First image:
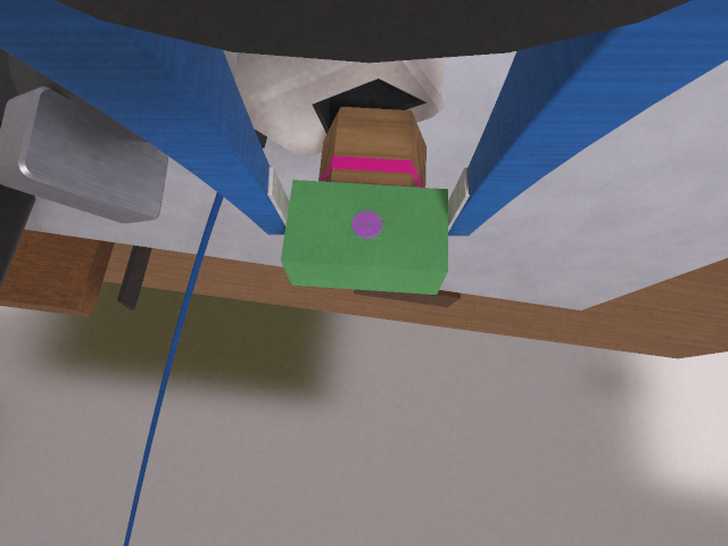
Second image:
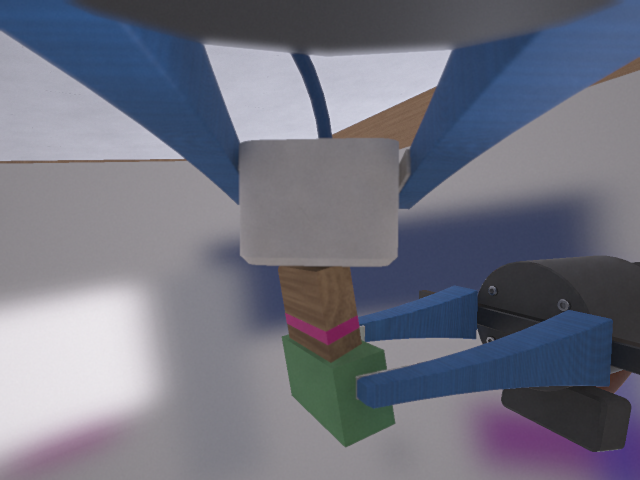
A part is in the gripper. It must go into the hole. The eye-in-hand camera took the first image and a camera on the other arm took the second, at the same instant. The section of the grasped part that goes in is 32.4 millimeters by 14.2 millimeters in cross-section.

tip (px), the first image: [375, 124]
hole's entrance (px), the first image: [359, 107]
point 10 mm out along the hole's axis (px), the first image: [359, 137]
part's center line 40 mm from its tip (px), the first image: [366, 245]
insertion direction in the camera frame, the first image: [0.01, -0.98, 0.22]
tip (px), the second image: [314, 264]
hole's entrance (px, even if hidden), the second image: [326, 251]
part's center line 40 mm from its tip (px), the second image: [333, 381]
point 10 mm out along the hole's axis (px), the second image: [326, 282]
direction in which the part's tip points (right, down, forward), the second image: [-0.16, -0.98, -0.07]
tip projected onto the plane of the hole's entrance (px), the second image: [314, 250]
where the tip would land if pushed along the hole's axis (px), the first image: [375, 111]
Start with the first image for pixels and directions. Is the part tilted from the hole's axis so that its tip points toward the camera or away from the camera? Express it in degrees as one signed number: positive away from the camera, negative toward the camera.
9
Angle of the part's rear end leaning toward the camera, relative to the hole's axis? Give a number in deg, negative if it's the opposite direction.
9
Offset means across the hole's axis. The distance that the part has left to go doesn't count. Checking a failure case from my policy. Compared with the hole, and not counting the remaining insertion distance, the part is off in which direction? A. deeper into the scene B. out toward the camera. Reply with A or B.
A
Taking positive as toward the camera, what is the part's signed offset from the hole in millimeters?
-2.1 mm
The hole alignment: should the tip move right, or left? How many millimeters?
left, 4.8 mm
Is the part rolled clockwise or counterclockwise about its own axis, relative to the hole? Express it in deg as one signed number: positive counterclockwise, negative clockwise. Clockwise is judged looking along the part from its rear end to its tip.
-31
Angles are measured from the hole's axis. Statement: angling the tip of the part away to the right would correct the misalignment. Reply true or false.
false
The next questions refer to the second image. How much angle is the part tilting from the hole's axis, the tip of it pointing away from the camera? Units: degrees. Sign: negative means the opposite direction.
-1
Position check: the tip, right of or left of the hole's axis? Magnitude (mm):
left, 4.0 mm
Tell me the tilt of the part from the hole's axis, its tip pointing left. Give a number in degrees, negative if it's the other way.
9
